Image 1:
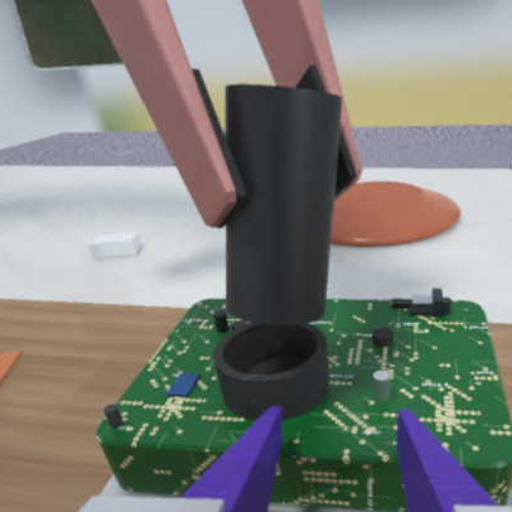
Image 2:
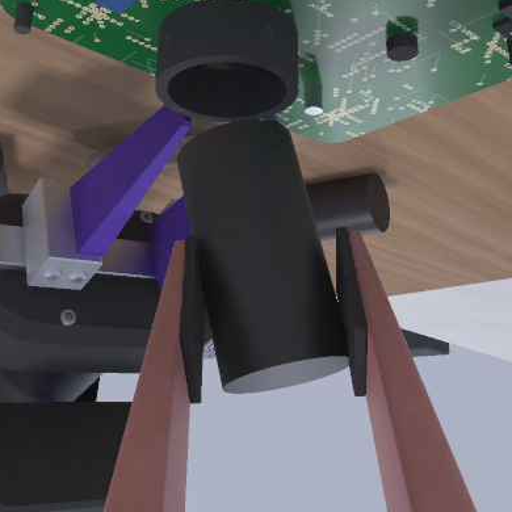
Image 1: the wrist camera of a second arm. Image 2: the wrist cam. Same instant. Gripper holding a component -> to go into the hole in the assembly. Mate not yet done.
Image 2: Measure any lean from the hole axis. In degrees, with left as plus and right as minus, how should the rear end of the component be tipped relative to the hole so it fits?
+13°
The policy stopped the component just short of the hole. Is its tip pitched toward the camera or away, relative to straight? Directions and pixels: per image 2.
Its tip is pitched away from the camera.
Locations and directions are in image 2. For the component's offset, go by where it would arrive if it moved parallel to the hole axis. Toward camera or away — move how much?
3.3 mm toward the camera.
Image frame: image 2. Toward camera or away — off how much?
3.3 mm away from the camera.
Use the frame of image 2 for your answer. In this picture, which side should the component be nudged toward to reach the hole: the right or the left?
It should be nudged toward the left.
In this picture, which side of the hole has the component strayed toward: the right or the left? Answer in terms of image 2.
It has strayed toward the right.
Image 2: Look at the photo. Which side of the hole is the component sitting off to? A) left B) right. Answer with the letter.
B
